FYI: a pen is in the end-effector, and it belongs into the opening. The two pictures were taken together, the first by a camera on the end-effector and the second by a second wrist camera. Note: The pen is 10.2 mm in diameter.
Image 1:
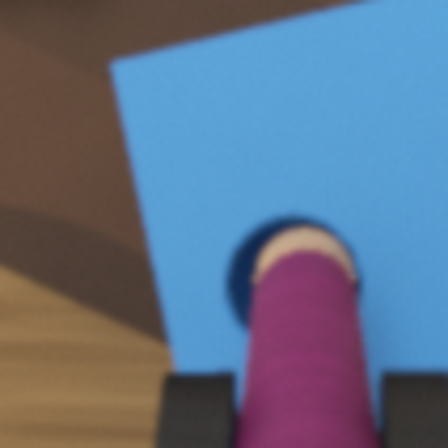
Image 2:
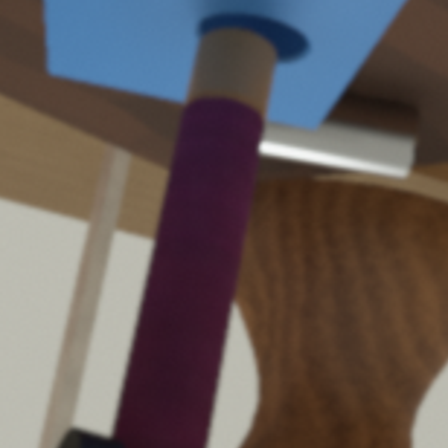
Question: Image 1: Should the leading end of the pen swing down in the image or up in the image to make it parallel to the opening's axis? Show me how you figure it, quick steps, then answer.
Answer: Leading end at [305, 275]
50 mm back along its center line: [307, 421]
If it were straight, that would be at [262, 288]
The difference has a component of 134.1 px down in the image
At about 13.66 px/mm, that's 134.1 / 13.66 = 9.8 mm
Its rear end leans asin(9.8 / 50) = 11° that way, so its leading end points up in the image
Answer: Down

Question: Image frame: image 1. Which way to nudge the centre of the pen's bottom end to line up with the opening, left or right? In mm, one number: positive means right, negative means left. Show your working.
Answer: Leading end at [305, 275], opening at [293, 284]
Gap along the axis ≈ 1.1 mm
Pushed straight in, it lands at [305, 274]
Its miss has a component of 12.6 px right
Scale that way ≈ 9.34 px/mm
Offset = 12.6 / 9.34 = 1.3 mm
Answer: -1.3

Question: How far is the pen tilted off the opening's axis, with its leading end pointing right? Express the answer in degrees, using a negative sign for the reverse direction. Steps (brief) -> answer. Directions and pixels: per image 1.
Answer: Leading end at [305, 275]
50 mm back along its center line: [307, 421]
If it were straight, that would be at [262, 288]
The difference has a component of 44.1 px right
At about 13.25 px/mm, that's 44.1 / 13.25 = 3.3 mm
Its rear end leans asin(3.3 / 50) = 4° that way, so its leading end points left
Answer: -4

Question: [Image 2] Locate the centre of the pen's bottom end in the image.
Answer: [238, 47]

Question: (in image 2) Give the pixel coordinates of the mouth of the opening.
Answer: [252, 39]

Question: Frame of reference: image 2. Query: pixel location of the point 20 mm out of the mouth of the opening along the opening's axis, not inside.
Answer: [224, 188]

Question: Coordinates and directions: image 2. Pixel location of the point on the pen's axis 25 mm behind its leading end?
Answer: [203, 220]

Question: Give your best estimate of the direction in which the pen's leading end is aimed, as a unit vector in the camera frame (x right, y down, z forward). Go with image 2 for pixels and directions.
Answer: [0.19, -0.86, 0.47]

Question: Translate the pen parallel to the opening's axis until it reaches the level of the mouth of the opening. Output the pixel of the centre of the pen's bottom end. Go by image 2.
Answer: [239, 39]

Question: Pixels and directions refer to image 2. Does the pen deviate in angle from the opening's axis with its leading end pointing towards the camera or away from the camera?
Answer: Away

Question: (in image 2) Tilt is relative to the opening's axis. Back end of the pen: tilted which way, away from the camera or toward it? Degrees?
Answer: Toward the camera, 12°
